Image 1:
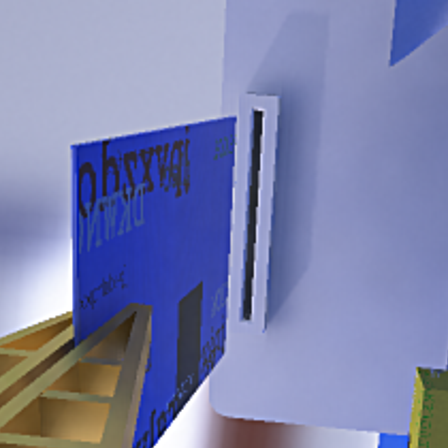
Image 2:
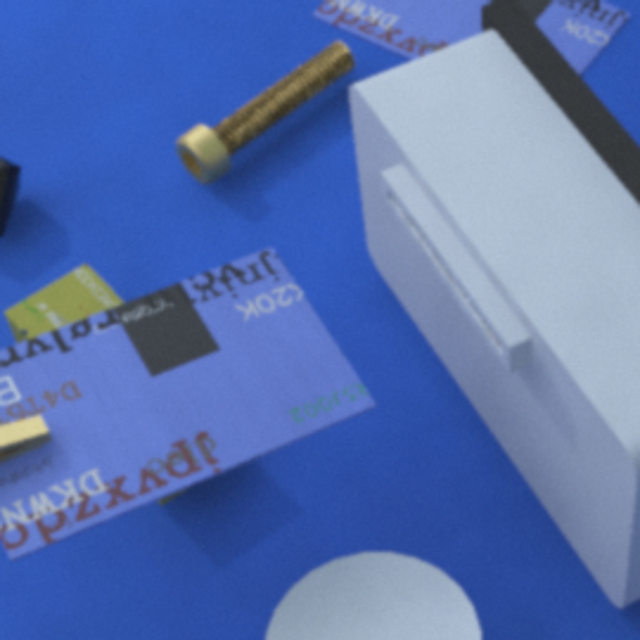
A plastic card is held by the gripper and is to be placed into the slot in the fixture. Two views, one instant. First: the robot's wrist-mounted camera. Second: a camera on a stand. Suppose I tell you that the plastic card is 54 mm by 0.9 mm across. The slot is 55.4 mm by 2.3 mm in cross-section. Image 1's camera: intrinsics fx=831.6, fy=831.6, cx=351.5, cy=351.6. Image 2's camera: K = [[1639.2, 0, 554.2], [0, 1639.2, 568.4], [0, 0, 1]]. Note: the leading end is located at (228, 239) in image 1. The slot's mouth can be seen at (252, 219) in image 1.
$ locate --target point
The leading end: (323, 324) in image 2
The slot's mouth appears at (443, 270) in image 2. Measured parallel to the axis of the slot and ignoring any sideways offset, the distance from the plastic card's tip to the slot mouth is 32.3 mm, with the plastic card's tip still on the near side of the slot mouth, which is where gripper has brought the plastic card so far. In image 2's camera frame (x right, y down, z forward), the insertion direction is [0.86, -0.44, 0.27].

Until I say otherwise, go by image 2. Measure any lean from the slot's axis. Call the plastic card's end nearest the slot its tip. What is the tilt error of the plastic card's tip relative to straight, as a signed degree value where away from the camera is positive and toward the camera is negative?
+2°
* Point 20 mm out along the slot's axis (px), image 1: (239, 232)
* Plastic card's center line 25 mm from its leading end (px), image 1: (200, 262)
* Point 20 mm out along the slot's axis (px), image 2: (369, 303)
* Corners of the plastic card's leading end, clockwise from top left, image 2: (274, 250), (373, 400), (374, 402), (275, 253)
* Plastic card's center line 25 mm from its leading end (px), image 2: (224, 364)
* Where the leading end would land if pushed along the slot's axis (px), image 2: (444, 271)
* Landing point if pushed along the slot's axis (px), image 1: (251, 217)

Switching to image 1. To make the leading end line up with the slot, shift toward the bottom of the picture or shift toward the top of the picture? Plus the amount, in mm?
1 mm down

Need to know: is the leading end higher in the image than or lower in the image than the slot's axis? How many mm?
1 mm higher
